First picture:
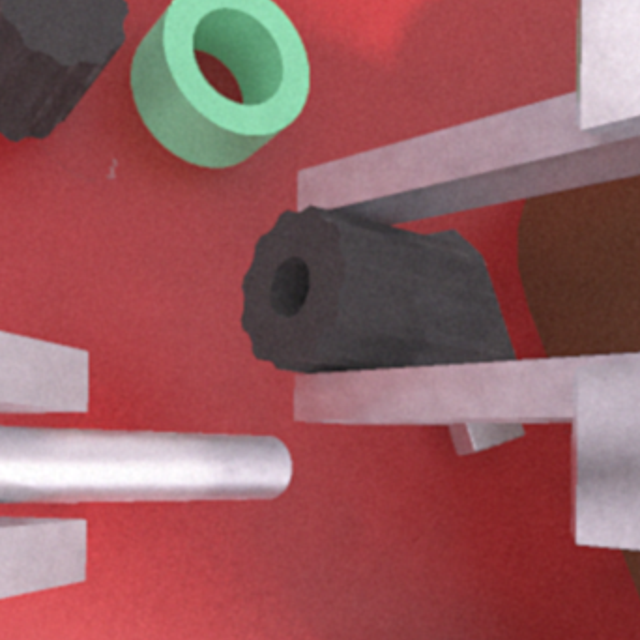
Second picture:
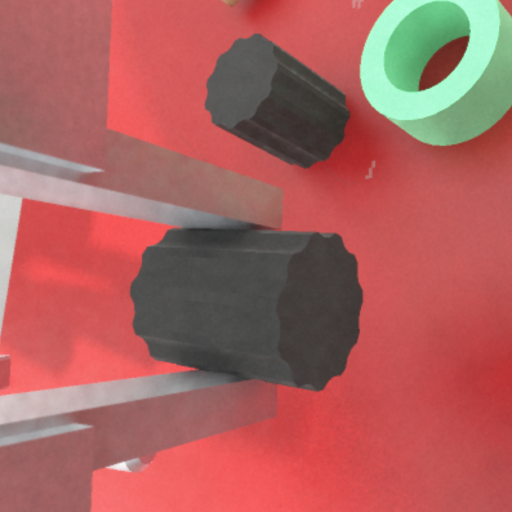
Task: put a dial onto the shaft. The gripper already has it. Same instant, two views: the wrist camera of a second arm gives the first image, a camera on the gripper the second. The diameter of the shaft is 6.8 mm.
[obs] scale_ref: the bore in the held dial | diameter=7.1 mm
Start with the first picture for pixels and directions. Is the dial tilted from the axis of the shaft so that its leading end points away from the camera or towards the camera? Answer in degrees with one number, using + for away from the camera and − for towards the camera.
+8
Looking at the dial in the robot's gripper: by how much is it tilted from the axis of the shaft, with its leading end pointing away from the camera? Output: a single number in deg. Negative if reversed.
+8
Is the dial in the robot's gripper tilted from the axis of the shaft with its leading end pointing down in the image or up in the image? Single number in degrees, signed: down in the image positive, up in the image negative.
-3
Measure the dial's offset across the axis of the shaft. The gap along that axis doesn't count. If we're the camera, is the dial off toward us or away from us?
away from us
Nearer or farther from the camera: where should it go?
nearer
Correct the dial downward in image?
Yes
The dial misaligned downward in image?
No
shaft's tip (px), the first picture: [276, 467]
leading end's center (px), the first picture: [289, 287]
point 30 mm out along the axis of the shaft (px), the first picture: [441, 469]
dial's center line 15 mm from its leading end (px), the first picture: [387, 307]
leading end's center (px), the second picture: [182, 295]
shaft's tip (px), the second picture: [148, 447]
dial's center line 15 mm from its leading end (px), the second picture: [271, 305]
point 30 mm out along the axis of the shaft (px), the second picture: [357, 478]
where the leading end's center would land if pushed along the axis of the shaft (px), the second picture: [162, 295]
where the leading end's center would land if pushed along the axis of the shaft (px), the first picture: [267, 283]
